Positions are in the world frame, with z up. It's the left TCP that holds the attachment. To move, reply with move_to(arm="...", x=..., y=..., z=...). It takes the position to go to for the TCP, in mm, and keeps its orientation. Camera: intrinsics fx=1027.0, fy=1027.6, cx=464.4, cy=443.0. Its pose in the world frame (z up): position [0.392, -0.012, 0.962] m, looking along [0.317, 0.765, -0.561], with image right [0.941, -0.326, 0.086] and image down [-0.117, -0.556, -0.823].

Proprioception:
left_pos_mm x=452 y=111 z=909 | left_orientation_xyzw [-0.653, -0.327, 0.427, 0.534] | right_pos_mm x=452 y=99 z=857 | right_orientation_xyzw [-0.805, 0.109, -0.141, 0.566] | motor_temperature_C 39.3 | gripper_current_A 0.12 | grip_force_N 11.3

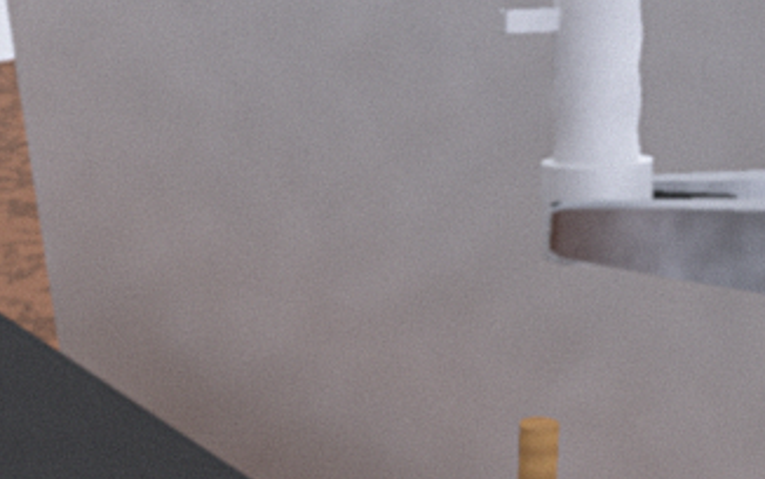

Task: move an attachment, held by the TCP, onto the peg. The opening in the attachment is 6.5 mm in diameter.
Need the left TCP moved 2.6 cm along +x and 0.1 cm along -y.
move_to(arm="left", x=478, y=110, z=909)
